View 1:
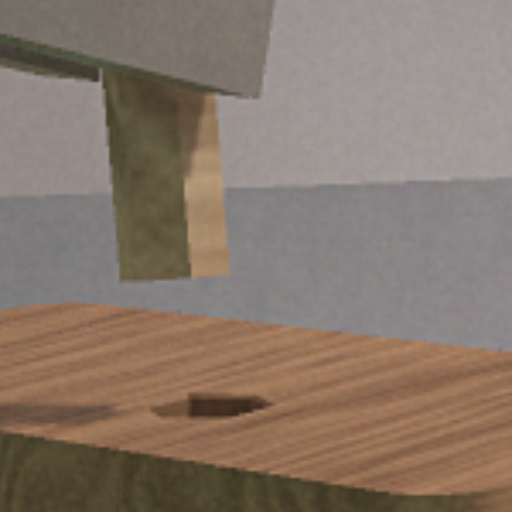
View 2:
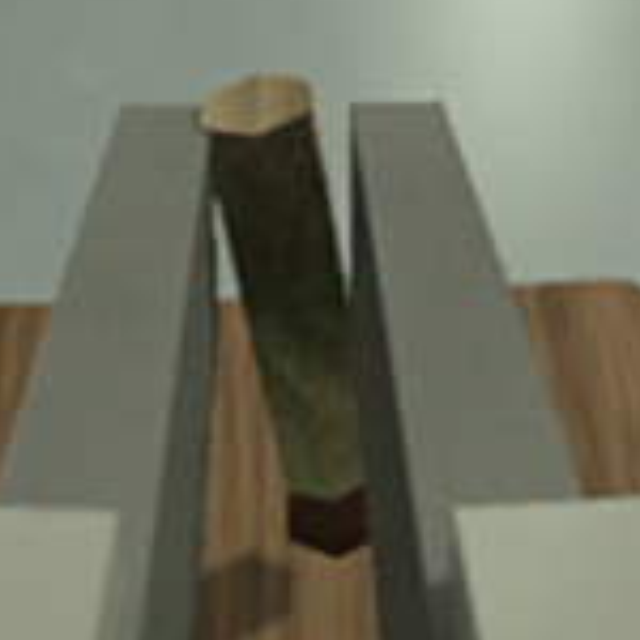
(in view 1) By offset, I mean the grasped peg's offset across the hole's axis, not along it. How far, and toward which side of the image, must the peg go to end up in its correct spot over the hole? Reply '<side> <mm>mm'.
right 2.7mm
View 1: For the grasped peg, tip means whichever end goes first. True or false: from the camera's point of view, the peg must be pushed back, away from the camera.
True
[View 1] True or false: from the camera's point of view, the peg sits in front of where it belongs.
True
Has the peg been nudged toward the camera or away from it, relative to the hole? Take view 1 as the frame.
Toward it
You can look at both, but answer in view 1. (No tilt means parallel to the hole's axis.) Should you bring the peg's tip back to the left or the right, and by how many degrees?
The left, 2.1°
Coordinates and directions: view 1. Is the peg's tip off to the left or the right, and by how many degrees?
The right, 2.1°
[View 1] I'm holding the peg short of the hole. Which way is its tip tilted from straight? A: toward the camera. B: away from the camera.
A
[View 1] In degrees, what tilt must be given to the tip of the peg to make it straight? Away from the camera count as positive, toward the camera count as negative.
+8.1°
